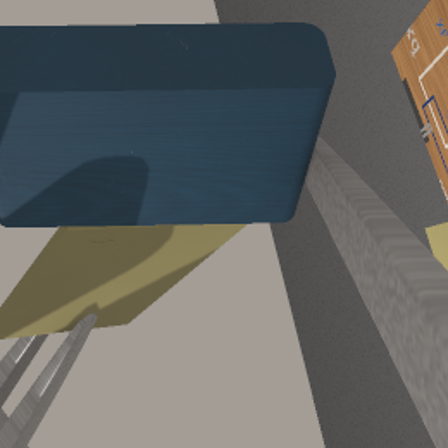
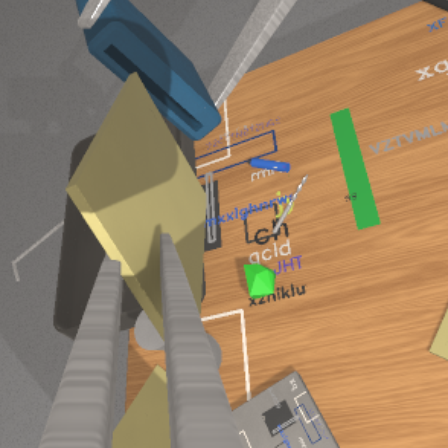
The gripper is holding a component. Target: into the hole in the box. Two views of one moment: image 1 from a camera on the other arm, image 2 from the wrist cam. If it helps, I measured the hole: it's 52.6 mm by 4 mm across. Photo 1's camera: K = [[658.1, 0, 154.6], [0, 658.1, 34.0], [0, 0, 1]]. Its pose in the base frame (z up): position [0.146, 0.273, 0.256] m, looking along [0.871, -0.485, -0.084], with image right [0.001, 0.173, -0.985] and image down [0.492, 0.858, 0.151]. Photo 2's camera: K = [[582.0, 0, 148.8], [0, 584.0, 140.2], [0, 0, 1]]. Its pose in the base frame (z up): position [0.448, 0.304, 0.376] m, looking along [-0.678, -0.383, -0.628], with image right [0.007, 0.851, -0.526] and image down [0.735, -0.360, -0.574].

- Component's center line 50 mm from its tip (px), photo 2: (153, 204)
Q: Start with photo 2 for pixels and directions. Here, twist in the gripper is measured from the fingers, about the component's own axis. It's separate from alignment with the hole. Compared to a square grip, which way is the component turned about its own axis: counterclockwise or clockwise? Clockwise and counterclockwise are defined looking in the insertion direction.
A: Counterclockwise
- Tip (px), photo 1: (163, 220)
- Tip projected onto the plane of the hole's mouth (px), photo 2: (157, 105)
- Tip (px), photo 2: (169, 136)
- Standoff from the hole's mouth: 0.0200 m
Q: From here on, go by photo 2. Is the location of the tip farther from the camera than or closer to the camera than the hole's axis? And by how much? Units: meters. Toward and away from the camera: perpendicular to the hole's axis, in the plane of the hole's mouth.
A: Farther, 0.0061 m
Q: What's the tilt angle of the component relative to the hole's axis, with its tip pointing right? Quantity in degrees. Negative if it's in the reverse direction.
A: 12
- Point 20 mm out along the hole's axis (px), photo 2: (169, 121)
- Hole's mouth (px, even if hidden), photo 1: (143, 192)
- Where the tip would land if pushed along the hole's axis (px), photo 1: (165, 175)
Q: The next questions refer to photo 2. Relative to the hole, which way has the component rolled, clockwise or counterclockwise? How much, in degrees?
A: Clockwise, 13°
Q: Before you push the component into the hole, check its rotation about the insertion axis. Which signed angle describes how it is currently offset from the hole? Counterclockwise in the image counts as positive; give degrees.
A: -13°
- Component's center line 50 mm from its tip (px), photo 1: (94, 290)
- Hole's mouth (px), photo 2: (156, 91)
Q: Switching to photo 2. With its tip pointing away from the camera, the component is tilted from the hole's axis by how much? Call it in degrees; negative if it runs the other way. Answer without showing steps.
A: 21
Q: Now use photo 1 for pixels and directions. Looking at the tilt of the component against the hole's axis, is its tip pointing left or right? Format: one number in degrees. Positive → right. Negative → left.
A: 24
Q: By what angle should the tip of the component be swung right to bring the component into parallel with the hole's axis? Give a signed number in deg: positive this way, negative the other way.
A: -24
